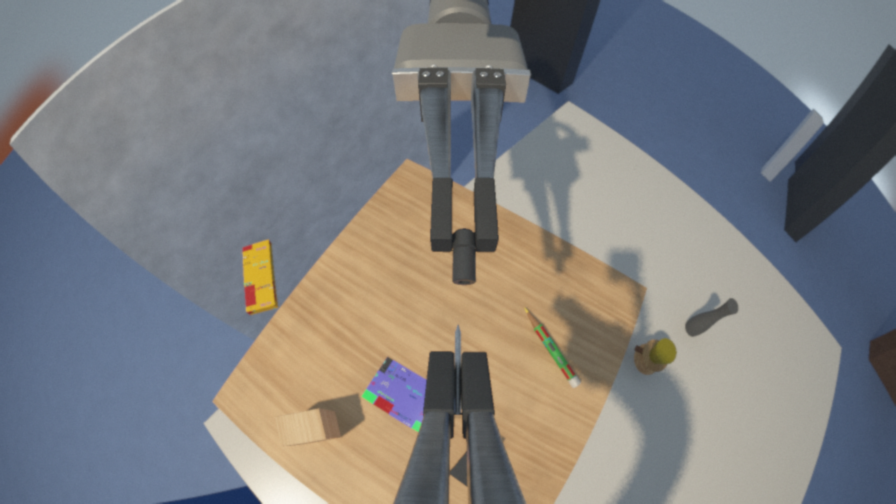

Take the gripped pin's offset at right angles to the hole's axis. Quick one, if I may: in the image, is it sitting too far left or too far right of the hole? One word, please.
left
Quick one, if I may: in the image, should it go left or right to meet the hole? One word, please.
right
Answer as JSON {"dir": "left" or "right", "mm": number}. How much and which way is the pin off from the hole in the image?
{"dir": "left", "mm": 2.6}
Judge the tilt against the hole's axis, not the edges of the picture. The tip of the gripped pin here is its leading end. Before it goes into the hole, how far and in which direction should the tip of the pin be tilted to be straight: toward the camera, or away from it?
21° toward the camera
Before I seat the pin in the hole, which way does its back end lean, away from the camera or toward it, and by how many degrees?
Toward the camera, by 21 degrees.
